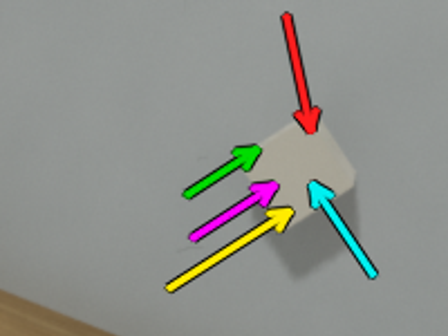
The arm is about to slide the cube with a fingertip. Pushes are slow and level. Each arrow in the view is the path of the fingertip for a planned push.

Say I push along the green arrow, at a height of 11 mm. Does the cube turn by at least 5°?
Yes
